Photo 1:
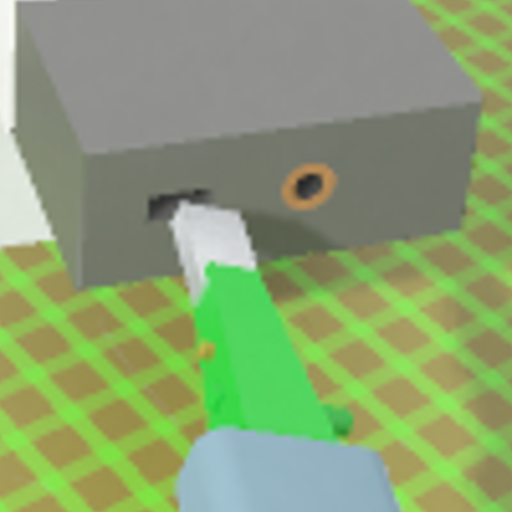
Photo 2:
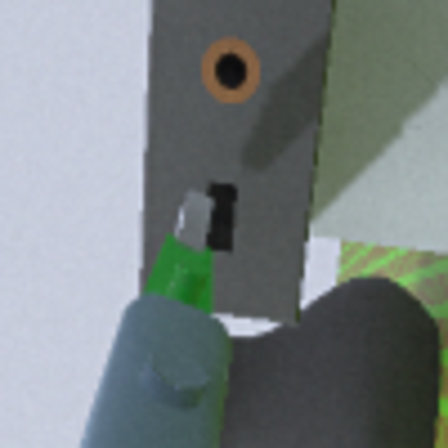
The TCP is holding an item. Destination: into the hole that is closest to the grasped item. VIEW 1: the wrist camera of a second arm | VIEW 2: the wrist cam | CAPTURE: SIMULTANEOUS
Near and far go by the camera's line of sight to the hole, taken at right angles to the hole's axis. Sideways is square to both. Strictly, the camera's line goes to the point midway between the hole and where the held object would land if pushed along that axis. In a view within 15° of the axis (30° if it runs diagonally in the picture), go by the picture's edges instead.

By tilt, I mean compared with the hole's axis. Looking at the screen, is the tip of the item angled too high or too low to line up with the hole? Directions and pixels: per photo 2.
Too high
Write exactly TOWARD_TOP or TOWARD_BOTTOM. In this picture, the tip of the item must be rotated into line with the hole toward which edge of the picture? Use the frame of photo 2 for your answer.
TOWARD_BOTTOM
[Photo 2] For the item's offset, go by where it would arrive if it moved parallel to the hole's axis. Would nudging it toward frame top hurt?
Yes
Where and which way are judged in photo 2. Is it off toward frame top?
Yes
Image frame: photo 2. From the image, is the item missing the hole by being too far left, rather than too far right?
Yes
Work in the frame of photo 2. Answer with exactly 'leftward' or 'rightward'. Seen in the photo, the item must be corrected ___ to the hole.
rightward
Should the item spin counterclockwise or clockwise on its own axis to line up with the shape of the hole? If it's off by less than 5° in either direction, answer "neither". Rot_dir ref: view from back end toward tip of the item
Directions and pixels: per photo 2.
counterclockwise
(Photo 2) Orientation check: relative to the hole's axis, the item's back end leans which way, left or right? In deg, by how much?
left, 1.0°
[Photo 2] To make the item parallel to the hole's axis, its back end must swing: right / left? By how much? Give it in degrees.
right, 1.0°
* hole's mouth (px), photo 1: (180, 205)
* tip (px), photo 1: (205, 216)
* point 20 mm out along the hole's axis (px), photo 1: (231, 306)
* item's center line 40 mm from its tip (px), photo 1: (272, 450)
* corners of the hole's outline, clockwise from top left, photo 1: (148, 197), (213, 188), (211, 212), (146, 222)
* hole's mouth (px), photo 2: (220, 217)
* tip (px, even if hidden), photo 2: (191, 222)
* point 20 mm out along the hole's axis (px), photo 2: (210, 261)
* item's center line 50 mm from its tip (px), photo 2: (147, 428)
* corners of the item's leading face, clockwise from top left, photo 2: (189, 189), (212, 199), (193, 253), (170, 244)
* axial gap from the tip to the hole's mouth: 0.7 cm
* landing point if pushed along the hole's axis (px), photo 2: (195, 208)
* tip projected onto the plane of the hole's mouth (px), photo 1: (187, 183)
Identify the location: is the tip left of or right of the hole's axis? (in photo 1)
right
